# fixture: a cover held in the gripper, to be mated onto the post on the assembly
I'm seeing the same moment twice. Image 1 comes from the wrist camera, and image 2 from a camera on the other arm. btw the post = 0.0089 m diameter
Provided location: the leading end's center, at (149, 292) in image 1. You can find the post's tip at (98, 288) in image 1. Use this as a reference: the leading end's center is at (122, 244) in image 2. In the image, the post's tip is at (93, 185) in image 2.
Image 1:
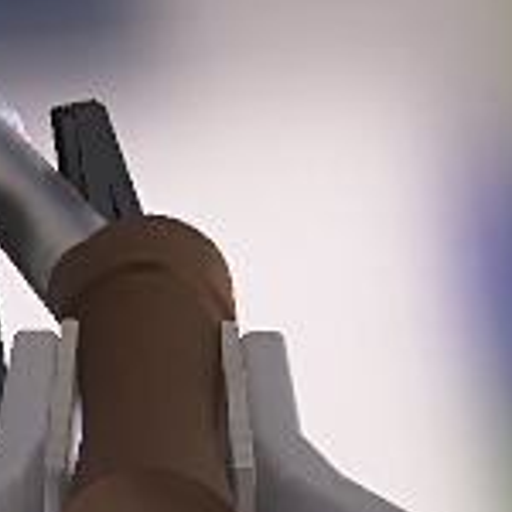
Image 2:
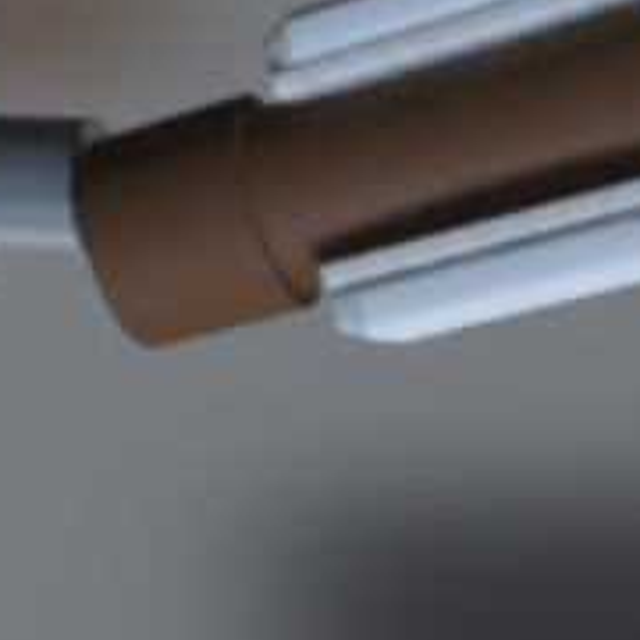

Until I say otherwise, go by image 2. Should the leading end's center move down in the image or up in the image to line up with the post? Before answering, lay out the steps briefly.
Leading end at (122, 244), post at (93, 185)
Gap along the axis ≈ 2.2 mm
Pushed straight on, it lands at (90, 243)
Its miss has a component of 57.7 px down in the image
Scale that way ≈ 15.36 px/mm
Offset = 57.7 / 15.36 = 3.8 mm
Final answer: up

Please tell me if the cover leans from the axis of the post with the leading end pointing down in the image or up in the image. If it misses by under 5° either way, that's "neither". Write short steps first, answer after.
Leading end at (122, 244)
30 mm back along its center line: (581, 112)
If it were straight, that would be at (605, 270)
The difference has a component of 156.1 px up in the image
At about 16.93 px/mm, that's 156.1 / 16.93 = 9.2 mm
Its back end leans asin(9.2 / 30) = 18° that way, so its leading end points down in the image
Final answer: down
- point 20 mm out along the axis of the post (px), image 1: (174, 376)
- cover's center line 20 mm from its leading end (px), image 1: (149, 396)
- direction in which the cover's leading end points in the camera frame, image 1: [0.05, -0.22, 0.97]
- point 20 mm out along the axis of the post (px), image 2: (400, 197)
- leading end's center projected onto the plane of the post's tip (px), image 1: (140, 283)
